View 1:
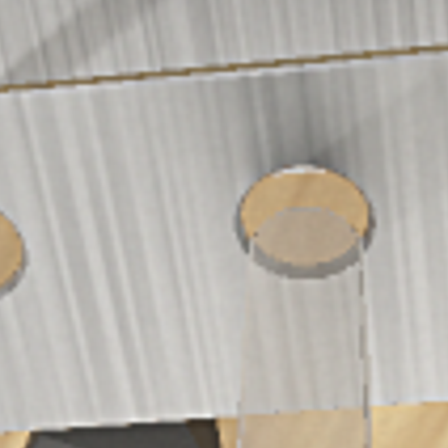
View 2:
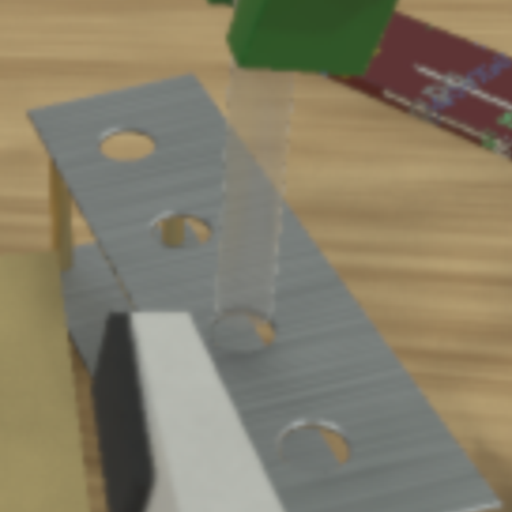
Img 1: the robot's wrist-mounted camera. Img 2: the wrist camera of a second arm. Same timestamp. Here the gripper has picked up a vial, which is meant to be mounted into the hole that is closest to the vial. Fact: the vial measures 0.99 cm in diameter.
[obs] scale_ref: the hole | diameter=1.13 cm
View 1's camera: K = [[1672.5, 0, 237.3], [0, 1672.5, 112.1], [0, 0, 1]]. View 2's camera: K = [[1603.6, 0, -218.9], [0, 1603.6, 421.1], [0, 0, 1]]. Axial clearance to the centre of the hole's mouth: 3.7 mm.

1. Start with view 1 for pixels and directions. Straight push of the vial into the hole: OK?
Yes. It's lined up and straight, so push it straight in.
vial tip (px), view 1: (306, 248)
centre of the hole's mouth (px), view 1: (304, 223)
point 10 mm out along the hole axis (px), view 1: (303, 294)
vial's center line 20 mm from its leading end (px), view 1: (305, 406)
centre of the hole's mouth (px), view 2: (242, 328)
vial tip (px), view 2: (243, 313)
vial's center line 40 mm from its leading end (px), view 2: (257, 127)
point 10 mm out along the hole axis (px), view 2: (245, 286)
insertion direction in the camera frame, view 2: [0.14, 0.71, 0.69]
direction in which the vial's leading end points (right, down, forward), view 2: [0.14, 0.71, 0.69]
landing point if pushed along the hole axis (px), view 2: (242, 328)
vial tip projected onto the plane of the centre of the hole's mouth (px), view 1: (306, 223)
